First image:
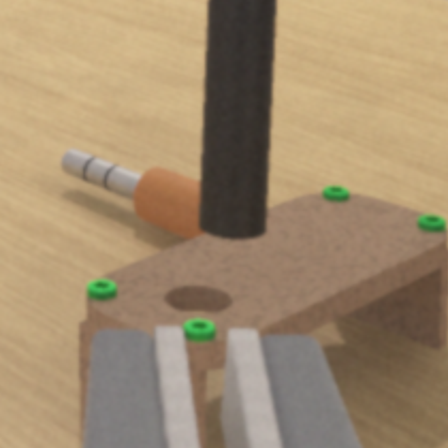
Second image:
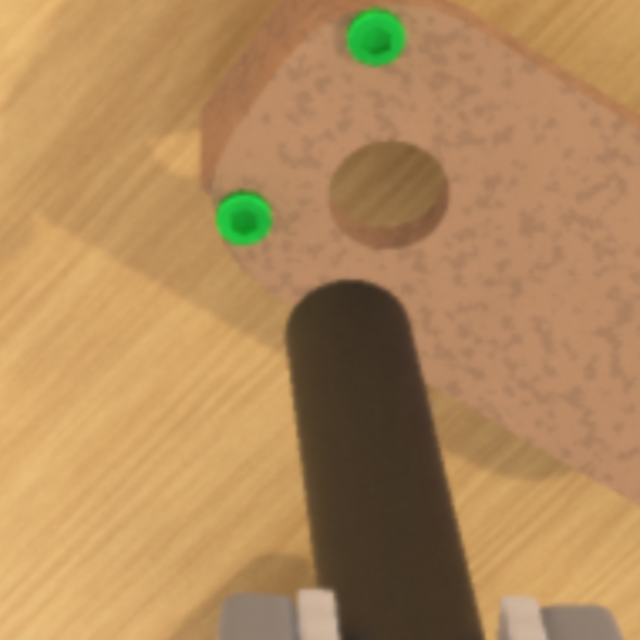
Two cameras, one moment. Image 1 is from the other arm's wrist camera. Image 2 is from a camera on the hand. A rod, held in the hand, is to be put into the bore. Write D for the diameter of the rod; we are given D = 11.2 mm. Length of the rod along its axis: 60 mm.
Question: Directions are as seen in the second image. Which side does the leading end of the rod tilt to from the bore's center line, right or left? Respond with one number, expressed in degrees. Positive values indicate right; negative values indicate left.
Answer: -1

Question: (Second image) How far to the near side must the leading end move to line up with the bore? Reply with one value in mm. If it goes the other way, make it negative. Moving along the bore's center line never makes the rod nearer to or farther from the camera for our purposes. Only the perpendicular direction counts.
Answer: 5.2

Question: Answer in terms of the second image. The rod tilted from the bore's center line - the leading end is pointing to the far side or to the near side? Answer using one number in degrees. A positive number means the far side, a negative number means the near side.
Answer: -2

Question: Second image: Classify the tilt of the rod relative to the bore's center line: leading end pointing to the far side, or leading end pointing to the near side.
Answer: Near side

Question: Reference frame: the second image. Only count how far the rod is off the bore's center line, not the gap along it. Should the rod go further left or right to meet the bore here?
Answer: right
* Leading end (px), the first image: [232, 227]
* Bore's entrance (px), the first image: [198, 299]
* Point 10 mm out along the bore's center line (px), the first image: [198, 243]
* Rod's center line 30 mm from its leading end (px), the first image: [240, 49]
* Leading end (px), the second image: [348, 334]
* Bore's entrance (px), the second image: [388, 195]
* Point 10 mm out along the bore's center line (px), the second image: [398, 245]
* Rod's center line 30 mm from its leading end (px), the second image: [387, 548]
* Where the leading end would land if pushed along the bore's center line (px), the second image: [337, 254]
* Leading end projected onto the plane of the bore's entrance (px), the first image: [231, 314]

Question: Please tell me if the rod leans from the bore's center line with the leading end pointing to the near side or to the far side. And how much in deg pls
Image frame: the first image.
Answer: Near side, 1°
